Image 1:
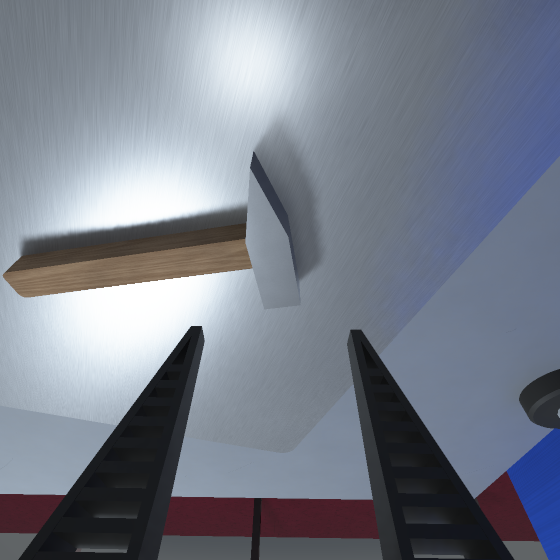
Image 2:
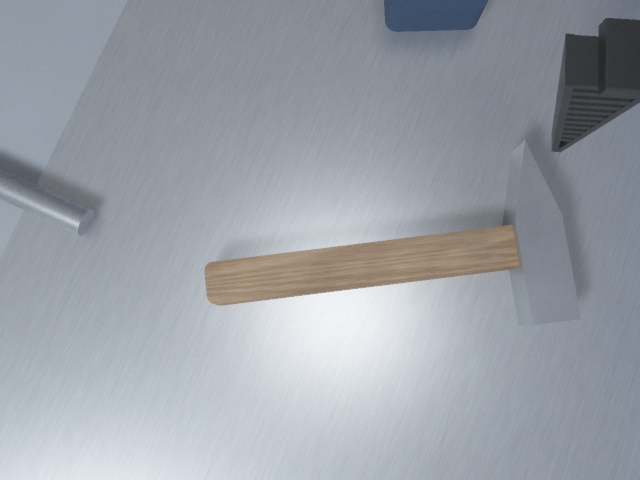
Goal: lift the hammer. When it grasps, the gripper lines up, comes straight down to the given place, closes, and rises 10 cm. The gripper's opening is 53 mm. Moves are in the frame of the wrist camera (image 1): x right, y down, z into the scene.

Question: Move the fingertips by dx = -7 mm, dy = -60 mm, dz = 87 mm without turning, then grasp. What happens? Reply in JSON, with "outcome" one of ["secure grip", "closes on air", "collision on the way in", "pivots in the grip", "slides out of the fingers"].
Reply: {"outcome": "secure grip"}
